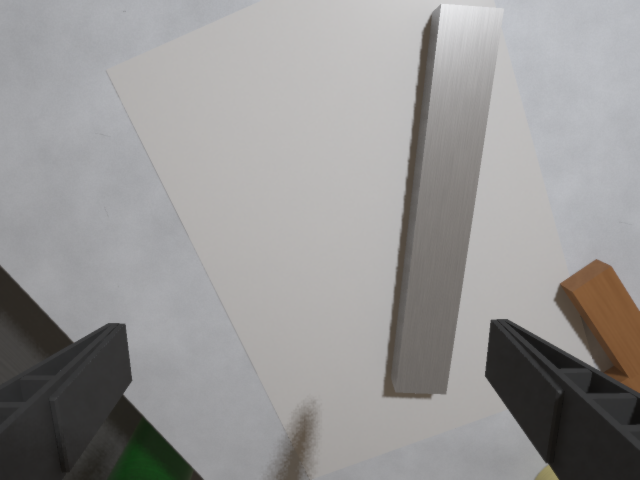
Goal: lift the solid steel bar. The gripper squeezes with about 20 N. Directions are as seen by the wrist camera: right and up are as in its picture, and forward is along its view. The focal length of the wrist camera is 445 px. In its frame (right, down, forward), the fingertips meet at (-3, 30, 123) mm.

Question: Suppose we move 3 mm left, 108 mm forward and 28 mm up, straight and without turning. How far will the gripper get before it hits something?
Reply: All the way

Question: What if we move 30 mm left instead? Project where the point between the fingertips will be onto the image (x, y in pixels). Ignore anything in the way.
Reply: (200, 349)

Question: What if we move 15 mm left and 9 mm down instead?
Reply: (255, 382)

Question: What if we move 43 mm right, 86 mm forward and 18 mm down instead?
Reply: (404, 344)

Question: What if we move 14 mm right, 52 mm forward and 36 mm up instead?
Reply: (348, 226)

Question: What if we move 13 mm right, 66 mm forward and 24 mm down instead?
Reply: (345, 368)

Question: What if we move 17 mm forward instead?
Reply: (311, 336)

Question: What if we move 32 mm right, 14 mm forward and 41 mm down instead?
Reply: (416, 473)

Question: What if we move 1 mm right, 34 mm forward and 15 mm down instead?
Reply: (315, 367)
